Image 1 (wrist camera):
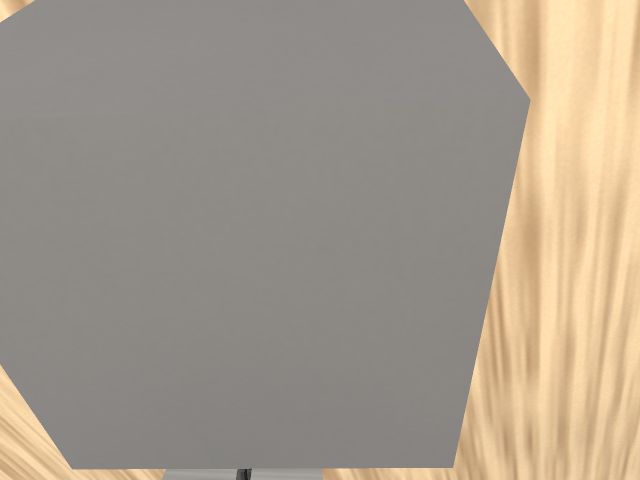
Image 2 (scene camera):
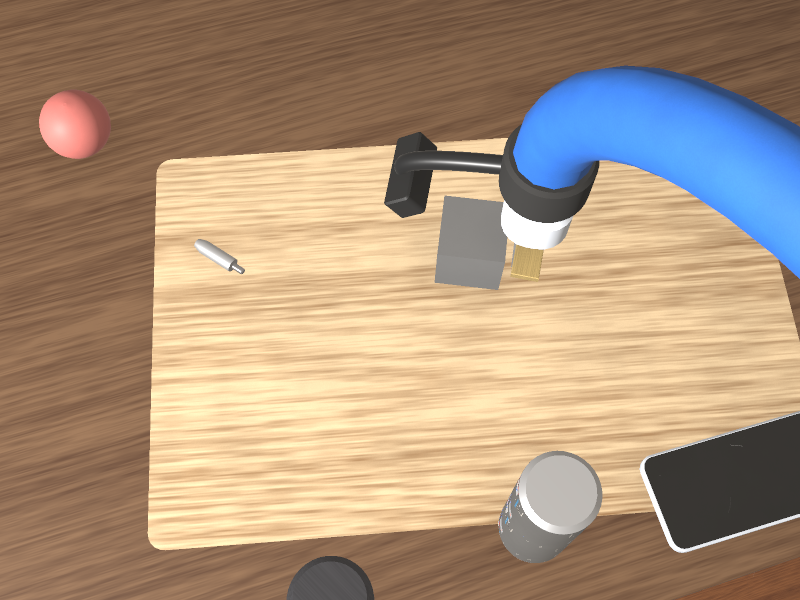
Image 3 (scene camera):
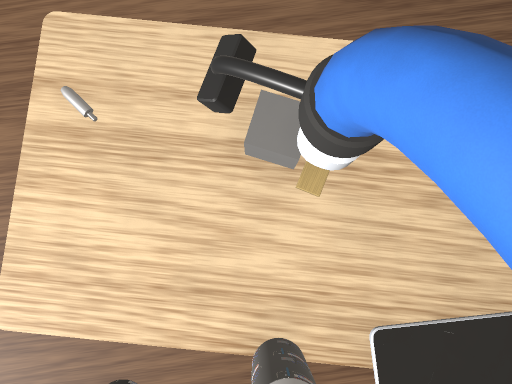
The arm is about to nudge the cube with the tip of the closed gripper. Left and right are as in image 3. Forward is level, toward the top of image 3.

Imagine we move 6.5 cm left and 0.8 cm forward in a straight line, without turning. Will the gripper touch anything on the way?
Yes
